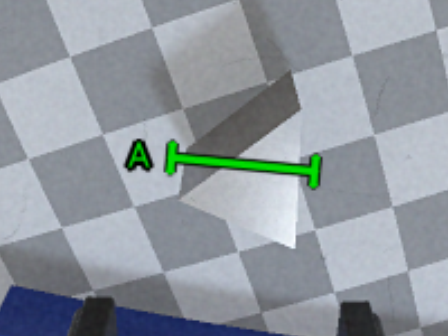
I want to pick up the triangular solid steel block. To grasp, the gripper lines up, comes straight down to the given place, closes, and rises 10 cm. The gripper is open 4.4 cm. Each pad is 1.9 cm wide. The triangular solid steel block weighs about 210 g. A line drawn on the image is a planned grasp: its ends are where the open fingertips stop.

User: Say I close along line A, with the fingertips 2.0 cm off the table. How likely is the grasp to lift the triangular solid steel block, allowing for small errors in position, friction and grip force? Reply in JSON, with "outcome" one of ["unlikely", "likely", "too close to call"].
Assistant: {"outcome": "likely"}
